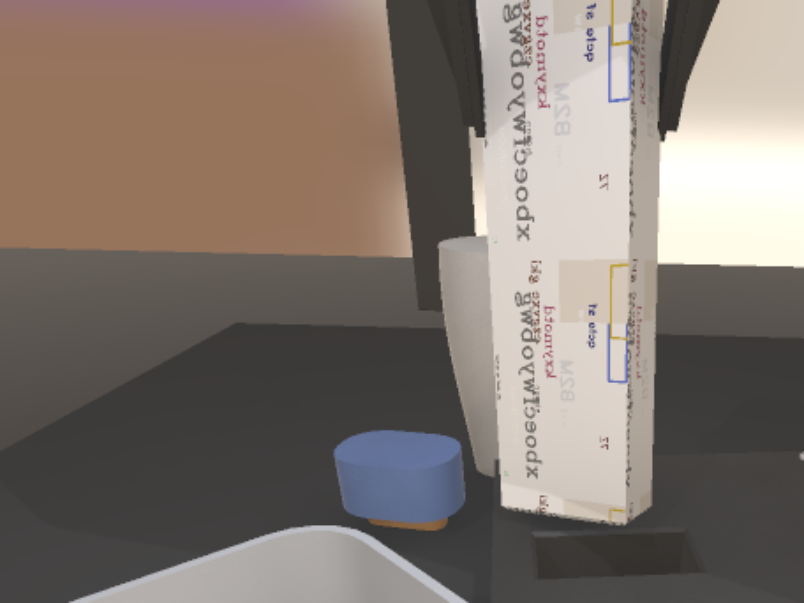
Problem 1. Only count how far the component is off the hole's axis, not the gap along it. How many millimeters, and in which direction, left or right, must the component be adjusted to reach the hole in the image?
10.0 mm, right

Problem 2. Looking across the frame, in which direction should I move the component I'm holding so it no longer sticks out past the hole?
To the right.

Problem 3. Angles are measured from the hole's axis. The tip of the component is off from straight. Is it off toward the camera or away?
toward

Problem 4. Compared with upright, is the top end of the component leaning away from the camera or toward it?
away

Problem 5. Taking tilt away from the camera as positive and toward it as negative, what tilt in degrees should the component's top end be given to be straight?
-11°

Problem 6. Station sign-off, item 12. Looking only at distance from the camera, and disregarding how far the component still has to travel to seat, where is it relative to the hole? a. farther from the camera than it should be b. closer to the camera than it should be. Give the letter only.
a

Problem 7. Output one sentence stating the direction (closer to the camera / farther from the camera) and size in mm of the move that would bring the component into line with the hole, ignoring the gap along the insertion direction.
Move it 11.4 mm closer to the camera.
